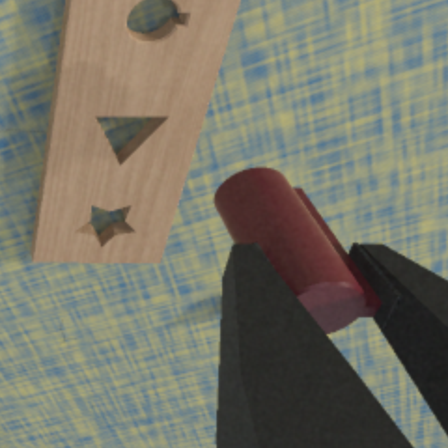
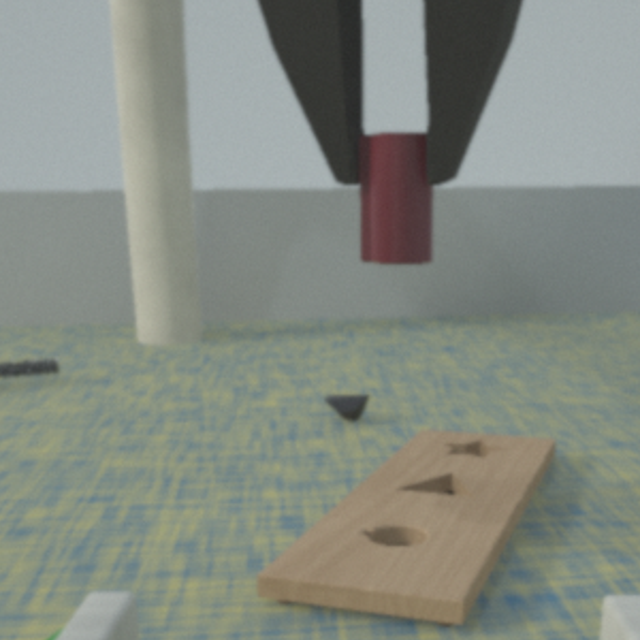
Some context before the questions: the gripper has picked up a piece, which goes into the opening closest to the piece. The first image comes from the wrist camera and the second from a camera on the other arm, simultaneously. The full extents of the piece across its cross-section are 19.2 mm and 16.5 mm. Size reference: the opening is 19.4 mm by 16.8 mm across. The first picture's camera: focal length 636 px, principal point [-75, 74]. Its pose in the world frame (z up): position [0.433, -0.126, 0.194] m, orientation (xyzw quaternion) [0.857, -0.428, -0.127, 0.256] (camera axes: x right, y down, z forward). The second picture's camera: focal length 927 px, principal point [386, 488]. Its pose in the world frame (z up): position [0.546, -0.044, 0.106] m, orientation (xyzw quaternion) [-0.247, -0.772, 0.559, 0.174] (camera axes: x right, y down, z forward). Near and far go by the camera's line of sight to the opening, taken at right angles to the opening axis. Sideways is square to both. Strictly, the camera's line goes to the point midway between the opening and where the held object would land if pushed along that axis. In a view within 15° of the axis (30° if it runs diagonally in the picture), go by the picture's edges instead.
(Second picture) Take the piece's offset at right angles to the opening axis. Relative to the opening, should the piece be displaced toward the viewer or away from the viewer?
Toward the viewer

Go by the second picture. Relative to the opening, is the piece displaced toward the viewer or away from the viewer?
Away from the viewer

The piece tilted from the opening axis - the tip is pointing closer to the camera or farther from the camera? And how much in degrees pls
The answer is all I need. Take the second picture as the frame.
0 degrees

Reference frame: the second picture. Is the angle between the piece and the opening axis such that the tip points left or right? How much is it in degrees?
0 degrees
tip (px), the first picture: [249, 192]
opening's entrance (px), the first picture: [153, 20]
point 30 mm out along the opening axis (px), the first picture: [184, 69]
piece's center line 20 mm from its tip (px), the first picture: [291, 261]
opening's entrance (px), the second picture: [398, 534]
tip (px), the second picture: [401, 262]
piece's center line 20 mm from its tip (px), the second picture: [402, 183]
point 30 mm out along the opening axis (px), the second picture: [397, 434]
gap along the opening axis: 76.4 mm
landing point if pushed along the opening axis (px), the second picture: [402, 530]
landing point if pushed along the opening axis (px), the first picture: [150, 30]

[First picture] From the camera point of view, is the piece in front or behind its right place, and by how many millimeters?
Behind, 2.9 mm

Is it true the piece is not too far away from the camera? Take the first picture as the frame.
No
